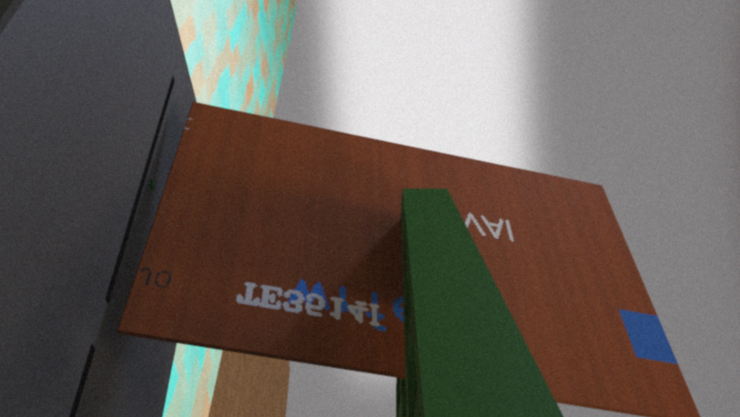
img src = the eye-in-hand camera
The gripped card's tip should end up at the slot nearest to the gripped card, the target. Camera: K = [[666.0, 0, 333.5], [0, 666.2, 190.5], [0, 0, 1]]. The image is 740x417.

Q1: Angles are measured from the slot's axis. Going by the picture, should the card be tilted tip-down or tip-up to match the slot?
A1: tip-down
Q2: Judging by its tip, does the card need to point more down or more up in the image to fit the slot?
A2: down
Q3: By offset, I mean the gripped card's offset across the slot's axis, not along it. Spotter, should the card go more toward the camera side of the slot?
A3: No
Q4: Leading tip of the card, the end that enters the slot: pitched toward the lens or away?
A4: Toward the lens
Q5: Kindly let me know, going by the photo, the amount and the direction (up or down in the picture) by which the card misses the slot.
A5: Down, 4 mm
